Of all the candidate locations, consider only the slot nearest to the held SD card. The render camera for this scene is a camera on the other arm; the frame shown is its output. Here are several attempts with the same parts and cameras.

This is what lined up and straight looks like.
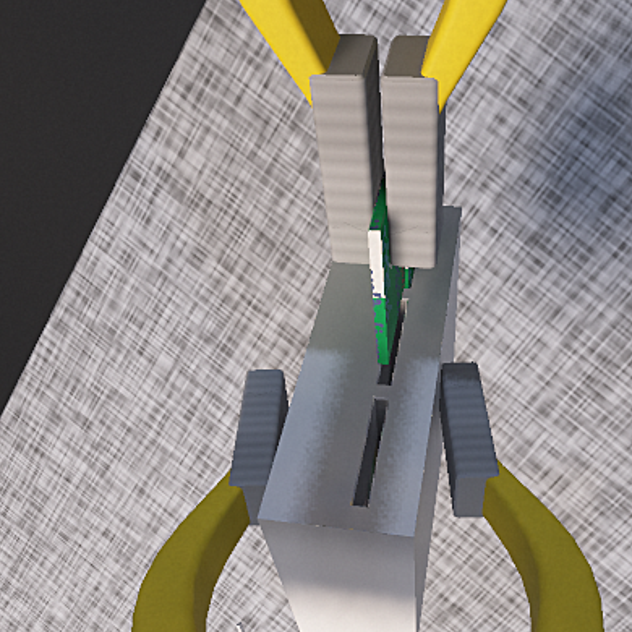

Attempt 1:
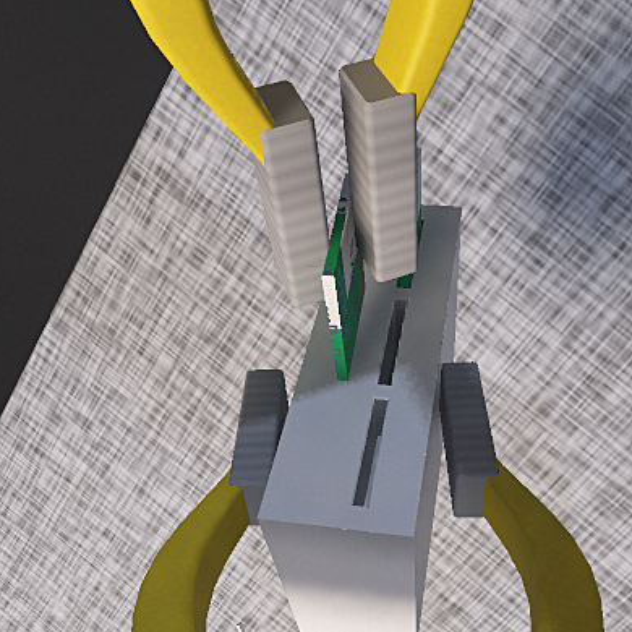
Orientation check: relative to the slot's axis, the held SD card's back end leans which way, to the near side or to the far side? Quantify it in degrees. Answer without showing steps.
near side, 8°

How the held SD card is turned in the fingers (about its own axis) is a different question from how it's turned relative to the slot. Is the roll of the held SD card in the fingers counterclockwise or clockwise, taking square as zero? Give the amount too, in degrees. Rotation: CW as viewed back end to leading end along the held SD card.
clockwise, 29°

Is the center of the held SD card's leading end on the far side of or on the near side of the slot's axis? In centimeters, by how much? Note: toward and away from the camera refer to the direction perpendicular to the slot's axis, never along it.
far side, 0.1 cm

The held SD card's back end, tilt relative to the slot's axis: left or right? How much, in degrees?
0°

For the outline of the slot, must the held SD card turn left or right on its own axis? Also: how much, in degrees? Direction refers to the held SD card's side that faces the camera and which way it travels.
left, 1°
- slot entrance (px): (393, 339)
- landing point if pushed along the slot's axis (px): (352, 339)

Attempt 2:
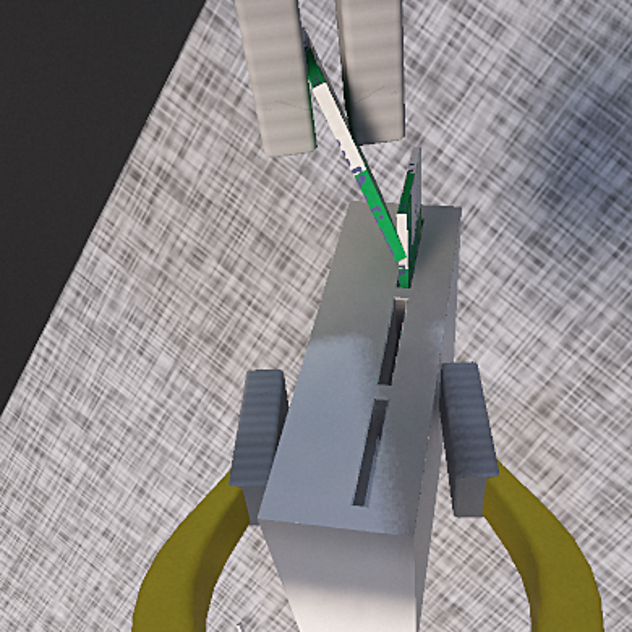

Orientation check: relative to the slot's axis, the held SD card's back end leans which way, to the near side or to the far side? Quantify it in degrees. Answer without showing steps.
far side, 3°

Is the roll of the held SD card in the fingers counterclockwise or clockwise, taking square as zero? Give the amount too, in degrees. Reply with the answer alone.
counterclockwise, 3°

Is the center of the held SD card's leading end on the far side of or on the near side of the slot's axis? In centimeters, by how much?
far side, 0.2 cm

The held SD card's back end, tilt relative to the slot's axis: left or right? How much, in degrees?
left, 20°

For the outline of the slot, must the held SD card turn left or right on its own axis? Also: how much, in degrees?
left, 22°
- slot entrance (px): (393, 339)
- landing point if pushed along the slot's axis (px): (392, 332)

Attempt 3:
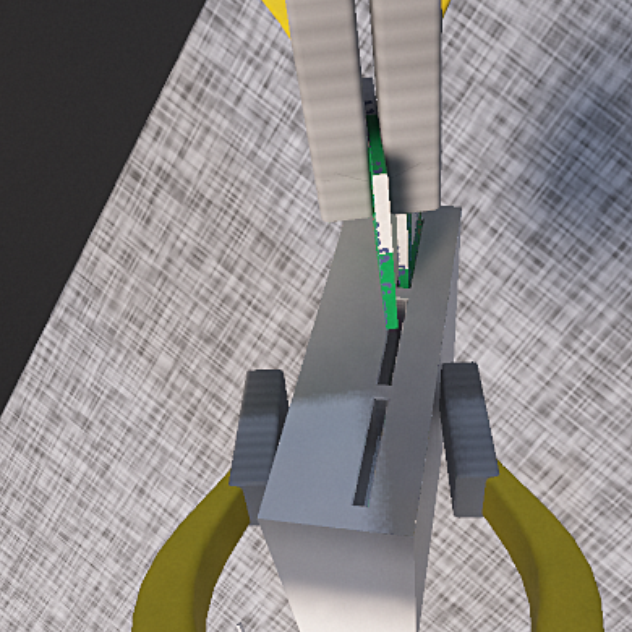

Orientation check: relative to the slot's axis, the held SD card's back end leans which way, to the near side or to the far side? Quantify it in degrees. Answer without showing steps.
near side, 3°

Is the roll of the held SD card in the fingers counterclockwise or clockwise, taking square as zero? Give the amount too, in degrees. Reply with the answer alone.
0°

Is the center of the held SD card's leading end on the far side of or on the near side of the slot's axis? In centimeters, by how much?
near side, 0.5 cm

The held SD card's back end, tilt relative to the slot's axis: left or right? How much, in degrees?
left, 1°

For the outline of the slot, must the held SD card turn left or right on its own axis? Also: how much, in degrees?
left, 14°
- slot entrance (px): (393, 339)
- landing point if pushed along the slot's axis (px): (389, 356)
